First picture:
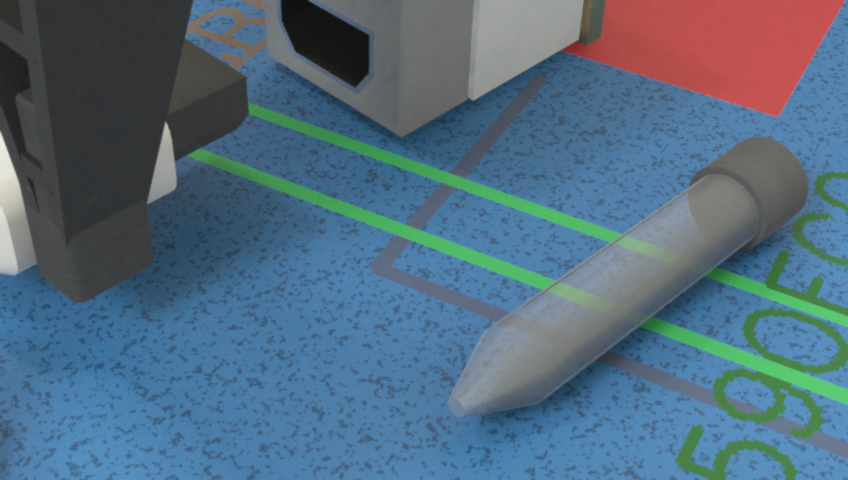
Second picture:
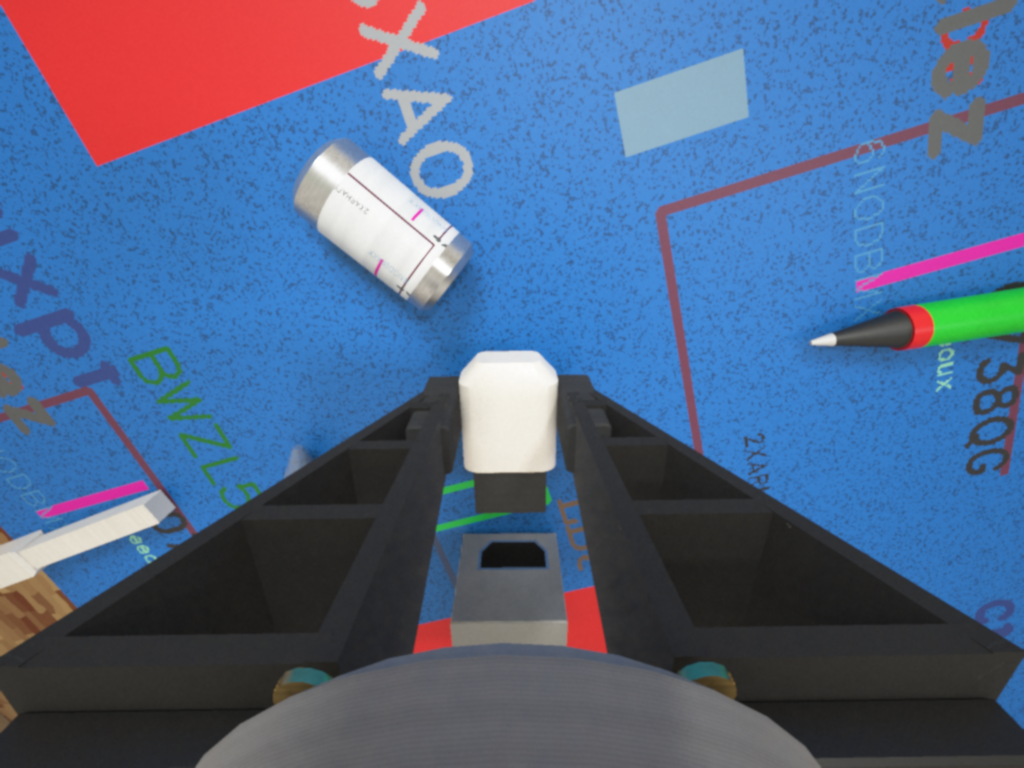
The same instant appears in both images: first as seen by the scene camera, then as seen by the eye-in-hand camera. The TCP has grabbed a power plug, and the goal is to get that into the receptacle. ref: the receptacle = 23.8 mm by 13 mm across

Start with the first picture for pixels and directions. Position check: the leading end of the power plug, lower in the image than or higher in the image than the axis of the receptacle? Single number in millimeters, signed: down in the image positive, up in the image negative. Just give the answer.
-3
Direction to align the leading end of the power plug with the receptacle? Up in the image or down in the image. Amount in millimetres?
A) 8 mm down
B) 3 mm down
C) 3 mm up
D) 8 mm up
B
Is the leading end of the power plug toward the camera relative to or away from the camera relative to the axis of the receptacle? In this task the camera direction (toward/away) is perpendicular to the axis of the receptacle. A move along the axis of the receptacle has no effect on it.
toward
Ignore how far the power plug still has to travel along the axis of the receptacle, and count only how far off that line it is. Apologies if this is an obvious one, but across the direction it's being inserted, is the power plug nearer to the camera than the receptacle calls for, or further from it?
nearer
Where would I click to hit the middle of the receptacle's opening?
(324, 39)
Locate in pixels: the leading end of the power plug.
(205, 78)
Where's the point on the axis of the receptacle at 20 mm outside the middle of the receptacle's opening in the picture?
(239, 81)
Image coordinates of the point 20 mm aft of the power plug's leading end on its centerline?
(106, 126)
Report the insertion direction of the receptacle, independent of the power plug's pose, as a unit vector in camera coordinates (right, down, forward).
[0.70, -0.45, 0.56]
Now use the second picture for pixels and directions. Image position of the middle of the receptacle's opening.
(513, 554)
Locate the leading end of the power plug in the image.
(510, 501)
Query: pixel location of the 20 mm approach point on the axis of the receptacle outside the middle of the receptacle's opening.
(512, 511)
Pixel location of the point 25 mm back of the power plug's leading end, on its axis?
(509, 437)
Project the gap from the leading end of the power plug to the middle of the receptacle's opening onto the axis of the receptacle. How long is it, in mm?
27 mm
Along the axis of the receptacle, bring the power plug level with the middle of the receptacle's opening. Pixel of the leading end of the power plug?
(511, 563)
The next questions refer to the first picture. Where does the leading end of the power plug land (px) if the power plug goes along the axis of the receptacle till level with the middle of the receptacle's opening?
(326, 20)
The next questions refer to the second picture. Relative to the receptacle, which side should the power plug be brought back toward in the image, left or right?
Right
